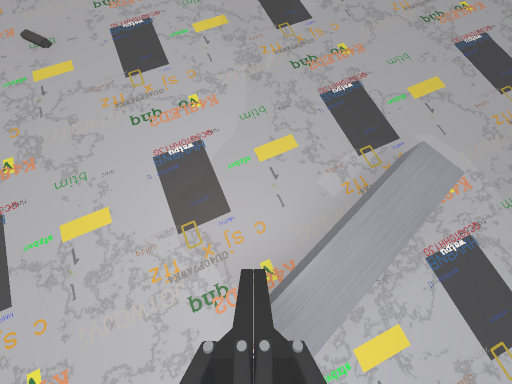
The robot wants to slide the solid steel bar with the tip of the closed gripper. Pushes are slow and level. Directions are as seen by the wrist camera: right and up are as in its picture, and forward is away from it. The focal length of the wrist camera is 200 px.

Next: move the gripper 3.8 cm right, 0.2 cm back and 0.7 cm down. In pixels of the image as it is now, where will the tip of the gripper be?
(306, 291)

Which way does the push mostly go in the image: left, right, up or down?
right

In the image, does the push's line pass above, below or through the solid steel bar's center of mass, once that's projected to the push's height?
Below it

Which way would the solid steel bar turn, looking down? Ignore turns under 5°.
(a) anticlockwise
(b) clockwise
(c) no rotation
a

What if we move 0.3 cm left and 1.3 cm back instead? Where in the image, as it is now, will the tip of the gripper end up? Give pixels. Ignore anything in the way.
(247, 289)

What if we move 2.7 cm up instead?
(253, 243)

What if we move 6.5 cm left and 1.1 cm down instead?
(162, 296)

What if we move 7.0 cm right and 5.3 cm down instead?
(350, 354)

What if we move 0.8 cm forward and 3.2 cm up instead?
(253, 233)

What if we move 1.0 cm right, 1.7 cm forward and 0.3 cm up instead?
(266, 266)
